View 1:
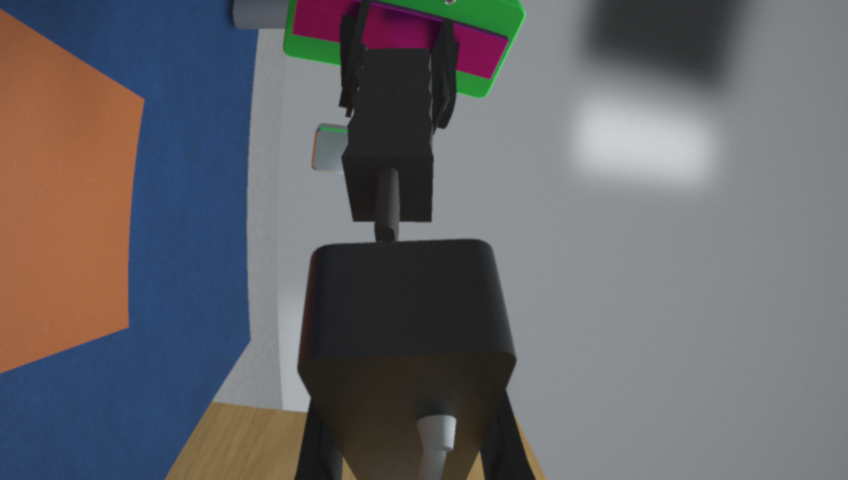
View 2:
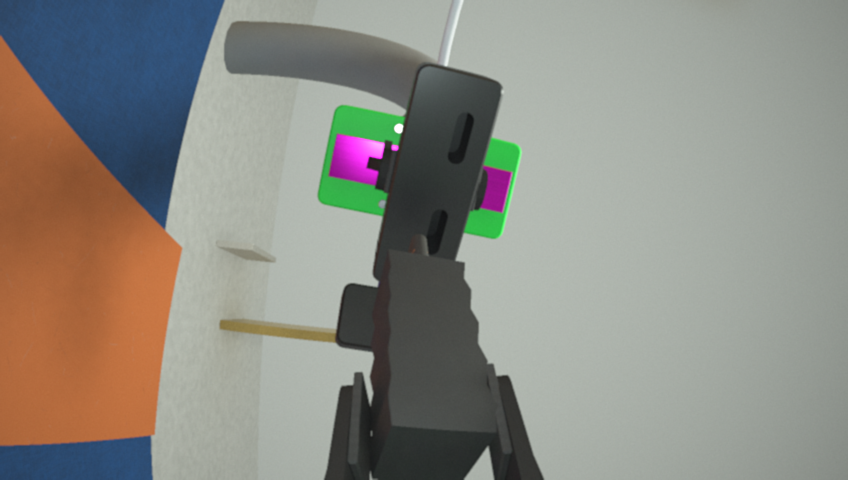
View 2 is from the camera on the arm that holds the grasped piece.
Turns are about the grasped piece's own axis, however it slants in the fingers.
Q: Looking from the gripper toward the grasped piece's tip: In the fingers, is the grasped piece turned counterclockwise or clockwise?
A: Clockwise

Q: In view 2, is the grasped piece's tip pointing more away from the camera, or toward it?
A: Away
